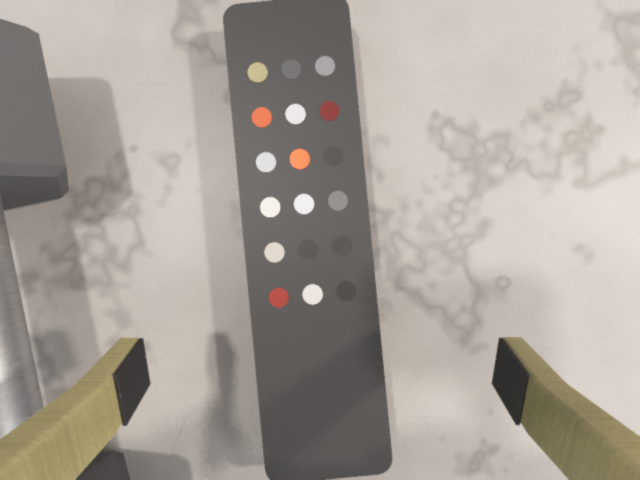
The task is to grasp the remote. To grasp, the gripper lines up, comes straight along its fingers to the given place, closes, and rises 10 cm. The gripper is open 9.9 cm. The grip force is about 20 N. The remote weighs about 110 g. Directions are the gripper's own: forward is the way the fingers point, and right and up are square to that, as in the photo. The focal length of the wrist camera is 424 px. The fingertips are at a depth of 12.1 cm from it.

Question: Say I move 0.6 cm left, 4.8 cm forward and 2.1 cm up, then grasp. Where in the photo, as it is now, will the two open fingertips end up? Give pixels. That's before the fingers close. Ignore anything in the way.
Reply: (174, 235) and (437, 235)

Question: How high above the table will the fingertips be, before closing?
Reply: 0.8 cm

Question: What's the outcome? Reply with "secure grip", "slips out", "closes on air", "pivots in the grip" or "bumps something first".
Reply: secure grip

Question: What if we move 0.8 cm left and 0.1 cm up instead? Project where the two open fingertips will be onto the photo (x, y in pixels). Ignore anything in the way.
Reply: (120, 358) and (468, 357)

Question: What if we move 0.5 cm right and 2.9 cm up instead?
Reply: (150, 266) and (528, 265)

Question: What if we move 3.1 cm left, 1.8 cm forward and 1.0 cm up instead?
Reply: (66, 300) and (378, 299)
